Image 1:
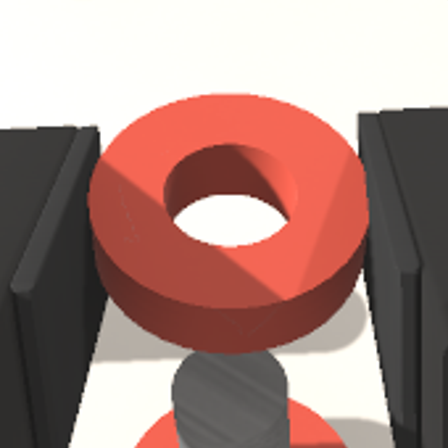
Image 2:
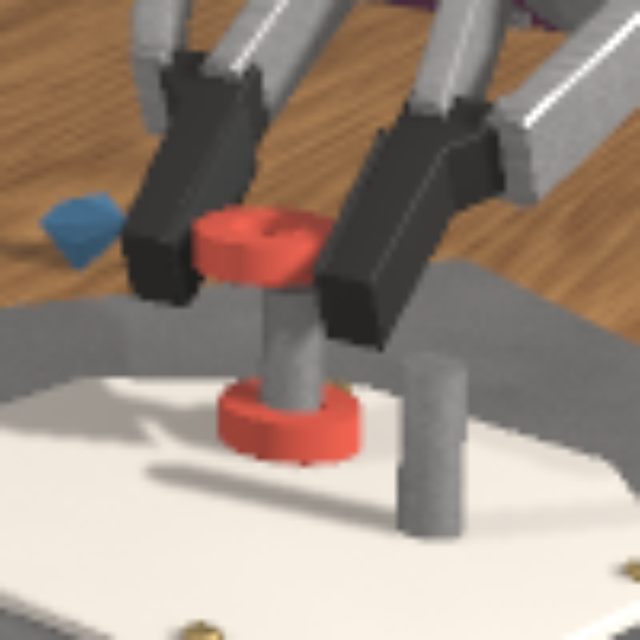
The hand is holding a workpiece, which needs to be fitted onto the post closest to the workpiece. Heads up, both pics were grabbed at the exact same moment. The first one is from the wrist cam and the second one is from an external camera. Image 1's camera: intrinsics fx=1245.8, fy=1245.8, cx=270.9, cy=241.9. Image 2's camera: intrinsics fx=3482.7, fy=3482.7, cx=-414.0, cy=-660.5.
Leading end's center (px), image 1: x=230, y=243
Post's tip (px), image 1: x=229, y=389
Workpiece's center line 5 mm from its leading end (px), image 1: x=230, y=209
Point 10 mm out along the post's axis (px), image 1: x=224, y=330
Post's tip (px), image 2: x=293, y=286
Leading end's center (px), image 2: x=267, y=266
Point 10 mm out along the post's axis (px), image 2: x=294, y=232
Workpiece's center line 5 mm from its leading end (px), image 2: x=266, y=239
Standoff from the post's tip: 7 mm
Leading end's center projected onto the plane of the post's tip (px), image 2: x=266, y=303
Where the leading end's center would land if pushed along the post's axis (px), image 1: x=233, y=283
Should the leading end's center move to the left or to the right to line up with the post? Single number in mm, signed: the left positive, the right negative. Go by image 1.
1
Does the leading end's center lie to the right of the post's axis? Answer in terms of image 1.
Yes
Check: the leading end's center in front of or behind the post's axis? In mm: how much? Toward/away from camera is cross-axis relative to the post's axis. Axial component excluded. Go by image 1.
Behind, 12 mm
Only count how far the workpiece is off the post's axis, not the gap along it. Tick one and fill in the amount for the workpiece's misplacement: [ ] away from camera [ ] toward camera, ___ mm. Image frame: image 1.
Away from camera, 12 mm
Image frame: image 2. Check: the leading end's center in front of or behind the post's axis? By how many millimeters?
In front, 11 mm
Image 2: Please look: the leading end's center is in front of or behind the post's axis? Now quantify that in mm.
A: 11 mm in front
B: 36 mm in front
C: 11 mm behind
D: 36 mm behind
A
